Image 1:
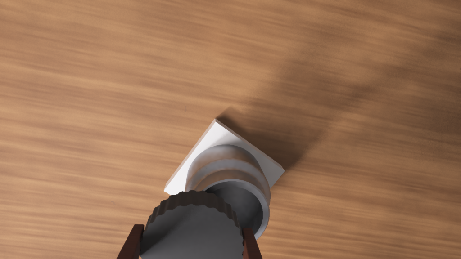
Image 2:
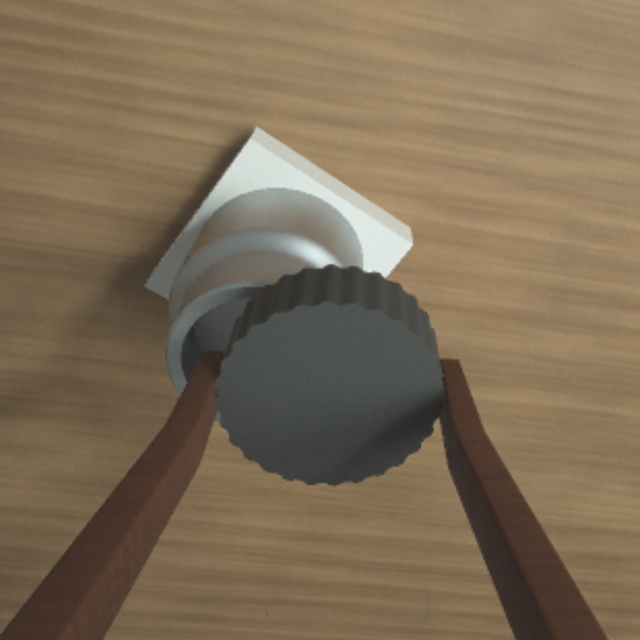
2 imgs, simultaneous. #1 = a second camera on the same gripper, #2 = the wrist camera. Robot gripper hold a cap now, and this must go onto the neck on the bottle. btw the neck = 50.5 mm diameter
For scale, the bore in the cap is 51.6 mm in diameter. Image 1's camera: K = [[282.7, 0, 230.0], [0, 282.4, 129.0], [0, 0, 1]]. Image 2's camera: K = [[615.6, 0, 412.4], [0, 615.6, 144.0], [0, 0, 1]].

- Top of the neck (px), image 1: (230, 216)
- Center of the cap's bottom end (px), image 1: (193, 233)
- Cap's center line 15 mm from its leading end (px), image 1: (192, 249)
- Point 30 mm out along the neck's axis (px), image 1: (235, 248)
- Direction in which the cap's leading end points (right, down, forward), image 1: [-0.09, -0.24, 0.97]
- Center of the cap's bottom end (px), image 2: (334, 355)
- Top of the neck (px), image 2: (255, 361)
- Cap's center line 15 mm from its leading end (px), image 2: (331, 394)
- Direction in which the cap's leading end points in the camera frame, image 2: [-0.07, -0.33, 0.94]
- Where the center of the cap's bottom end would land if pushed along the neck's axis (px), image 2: (335, 340)
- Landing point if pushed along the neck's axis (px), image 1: (194, 226)
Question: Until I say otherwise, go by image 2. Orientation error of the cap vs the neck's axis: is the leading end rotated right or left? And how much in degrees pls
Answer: 0°
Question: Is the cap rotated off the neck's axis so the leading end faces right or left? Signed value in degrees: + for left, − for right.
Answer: 0
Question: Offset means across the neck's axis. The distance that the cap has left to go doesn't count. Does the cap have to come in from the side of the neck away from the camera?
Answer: No
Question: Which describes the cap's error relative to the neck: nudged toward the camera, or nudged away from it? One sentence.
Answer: It's nudged toward the camera.
